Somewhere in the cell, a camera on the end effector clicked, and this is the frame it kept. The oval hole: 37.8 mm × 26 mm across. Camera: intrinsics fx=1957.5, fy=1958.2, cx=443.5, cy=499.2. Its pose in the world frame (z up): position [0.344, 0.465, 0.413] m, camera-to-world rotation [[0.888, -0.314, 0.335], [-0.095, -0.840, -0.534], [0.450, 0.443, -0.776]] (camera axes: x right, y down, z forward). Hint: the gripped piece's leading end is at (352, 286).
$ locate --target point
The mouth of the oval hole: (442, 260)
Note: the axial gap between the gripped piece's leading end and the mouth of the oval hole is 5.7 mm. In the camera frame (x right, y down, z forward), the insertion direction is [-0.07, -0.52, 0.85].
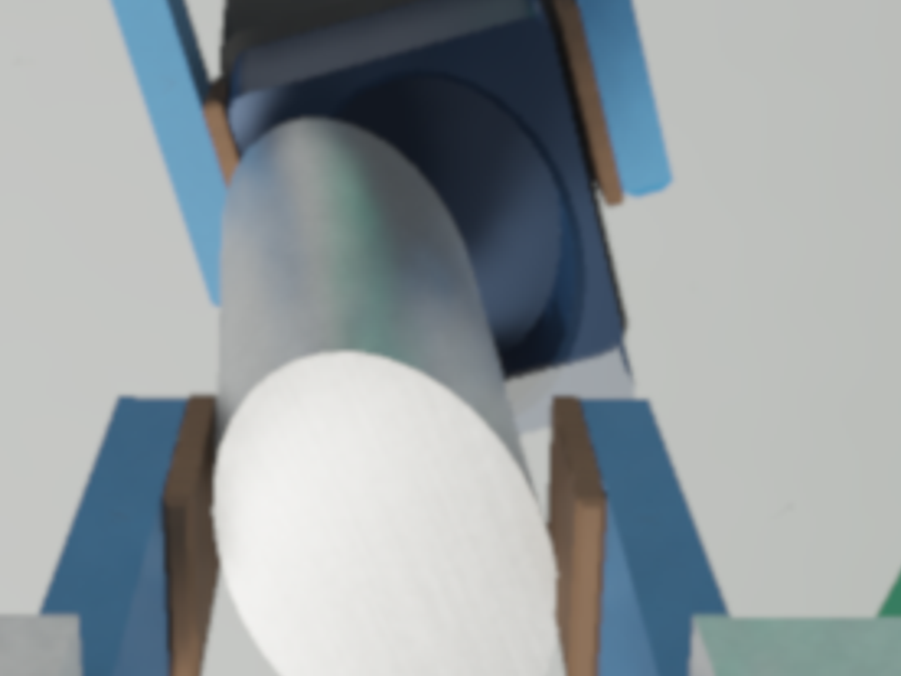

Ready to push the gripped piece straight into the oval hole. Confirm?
No. Tilt the gripped piece's tail end 3.2° away from the viewer, pivoting on its leading end. Roll it 6.0° clockwise, as seen from its tail end. Move the gripped piece 0.009 m to the right. Then guide it straight in.

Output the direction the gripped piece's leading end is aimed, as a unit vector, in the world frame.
[0.36, -0.07, -0.93]

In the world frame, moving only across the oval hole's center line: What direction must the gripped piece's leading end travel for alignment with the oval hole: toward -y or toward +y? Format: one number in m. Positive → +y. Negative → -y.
-0.001

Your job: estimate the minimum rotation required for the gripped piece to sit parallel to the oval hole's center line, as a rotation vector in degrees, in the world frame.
[3, -2, 1]

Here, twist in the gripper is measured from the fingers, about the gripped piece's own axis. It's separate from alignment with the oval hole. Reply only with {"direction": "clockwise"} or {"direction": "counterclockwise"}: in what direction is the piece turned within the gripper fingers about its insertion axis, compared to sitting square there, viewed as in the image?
{"direction": "counterclockwise"}

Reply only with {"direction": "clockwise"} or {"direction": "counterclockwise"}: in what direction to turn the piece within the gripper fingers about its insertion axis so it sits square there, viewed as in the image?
{"direction": "clockwise"}

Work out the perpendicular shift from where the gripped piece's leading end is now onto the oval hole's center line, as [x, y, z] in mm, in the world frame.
[8.3, -0.9, 3.5]
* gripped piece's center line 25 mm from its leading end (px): (367, 395)
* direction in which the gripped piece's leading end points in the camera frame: [-0.09, -0.46, 0.88]
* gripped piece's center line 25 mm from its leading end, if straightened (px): (361, 411)
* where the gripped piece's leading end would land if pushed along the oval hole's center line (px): (350, 262)
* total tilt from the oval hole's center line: 3.6°
